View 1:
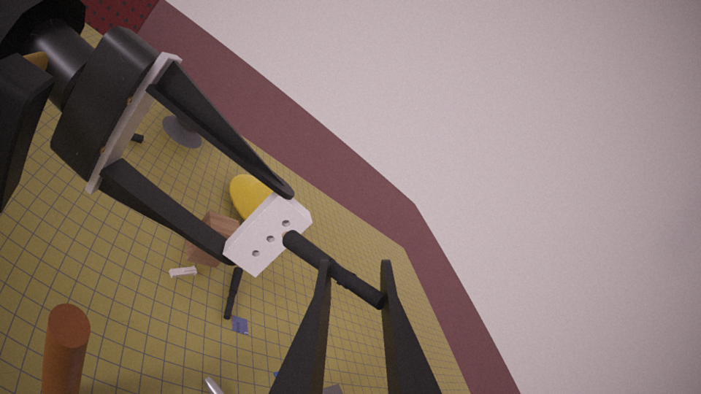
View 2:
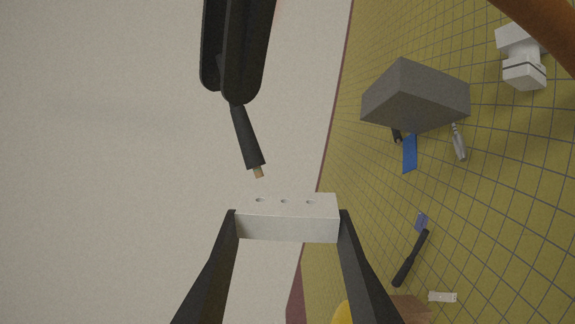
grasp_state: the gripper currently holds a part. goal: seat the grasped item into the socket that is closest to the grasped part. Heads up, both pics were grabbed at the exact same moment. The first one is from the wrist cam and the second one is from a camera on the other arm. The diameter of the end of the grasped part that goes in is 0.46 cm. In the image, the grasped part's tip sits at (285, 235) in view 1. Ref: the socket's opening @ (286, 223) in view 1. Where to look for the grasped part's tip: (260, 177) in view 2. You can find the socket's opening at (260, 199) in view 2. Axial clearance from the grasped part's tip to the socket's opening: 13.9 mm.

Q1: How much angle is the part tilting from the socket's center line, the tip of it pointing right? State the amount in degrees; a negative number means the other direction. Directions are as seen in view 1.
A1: -29

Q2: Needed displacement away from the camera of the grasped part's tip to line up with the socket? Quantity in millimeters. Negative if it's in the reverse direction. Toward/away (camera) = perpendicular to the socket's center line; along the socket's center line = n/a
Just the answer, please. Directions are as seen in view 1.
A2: 0

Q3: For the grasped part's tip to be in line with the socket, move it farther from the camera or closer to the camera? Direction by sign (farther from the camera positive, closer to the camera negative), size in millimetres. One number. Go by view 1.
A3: 0
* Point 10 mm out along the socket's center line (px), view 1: (286, 231)
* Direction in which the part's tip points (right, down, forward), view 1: [-0.67, -0.29, 0.69]
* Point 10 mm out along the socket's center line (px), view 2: (259, 183)
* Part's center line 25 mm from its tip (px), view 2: (244, 132)
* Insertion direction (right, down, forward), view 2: [0.00, 0.93, 0.37]
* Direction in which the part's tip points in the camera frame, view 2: [0.33, 0.95, -0.01]
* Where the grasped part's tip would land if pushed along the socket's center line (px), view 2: (261, 200)
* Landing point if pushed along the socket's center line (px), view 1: (284, 223)

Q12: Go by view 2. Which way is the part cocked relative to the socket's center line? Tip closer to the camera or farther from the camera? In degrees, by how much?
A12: 24° closer

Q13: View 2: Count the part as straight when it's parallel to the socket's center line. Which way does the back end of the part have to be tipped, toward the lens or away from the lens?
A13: Toward the lens

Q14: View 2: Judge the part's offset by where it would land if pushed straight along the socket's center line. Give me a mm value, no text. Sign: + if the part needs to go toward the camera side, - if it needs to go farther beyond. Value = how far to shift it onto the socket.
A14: -1
